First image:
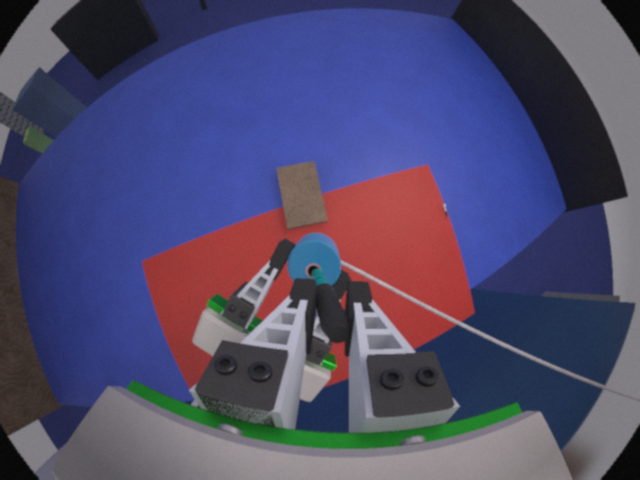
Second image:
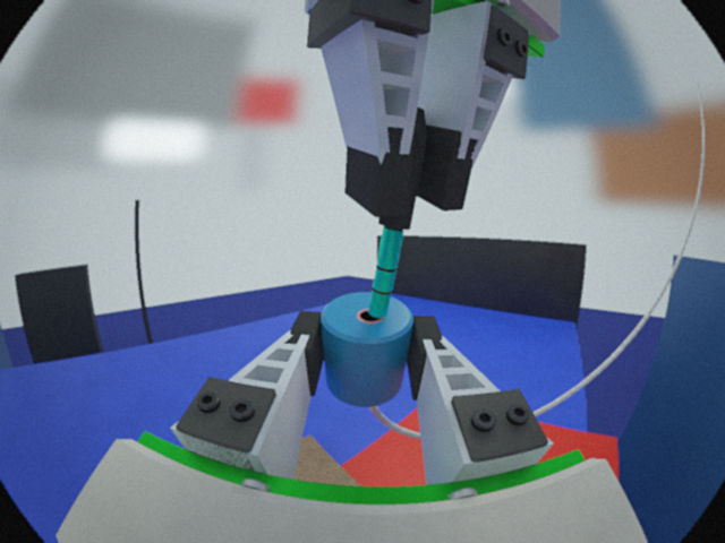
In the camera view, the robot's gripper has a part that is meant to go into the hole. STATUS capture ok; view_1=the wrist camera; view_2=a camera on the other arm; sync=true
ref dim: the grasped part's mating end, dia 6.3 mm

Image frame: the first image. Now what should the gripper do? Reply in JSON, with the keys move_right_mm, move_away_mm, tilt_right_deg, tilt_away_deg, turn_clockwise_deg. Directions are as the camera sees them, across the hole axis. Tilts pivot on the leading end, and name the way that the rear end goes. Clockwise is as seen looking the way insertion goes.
{"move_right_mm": -2.1, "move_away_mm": -0.8, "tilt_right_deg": -8, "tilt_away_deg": 1, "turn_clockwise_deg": 0}
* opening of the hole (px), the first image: [313, 271]
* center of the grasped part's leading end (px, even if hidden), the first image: [317, 273]
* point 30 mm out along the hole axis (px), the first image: [310, 290]
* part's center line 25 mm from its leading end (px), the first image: [322, 289]
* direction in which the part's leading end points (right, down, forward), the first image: [-0.11, -0.16, 0.98]
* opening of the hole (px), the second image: [370, 315]
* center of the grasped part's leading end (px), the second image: [377, 315]
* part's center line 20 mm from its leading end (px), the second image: [388, 257]
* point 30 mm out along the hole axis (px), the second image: [374, 226]
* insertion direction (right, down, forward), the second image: [-0.03, 0.92, 0.39]
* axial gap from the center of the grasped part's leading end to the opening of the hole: 0.4 mm
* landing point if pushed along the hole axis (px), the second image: [377, 316]
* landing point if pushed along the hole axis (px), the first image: [317, 272]
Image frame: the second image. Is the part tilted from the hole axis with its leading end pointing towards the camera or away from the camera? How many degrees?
4 deg towards
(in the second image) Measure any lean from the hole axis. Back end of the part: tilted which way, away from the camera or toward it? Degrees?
Away from the camera, 4°
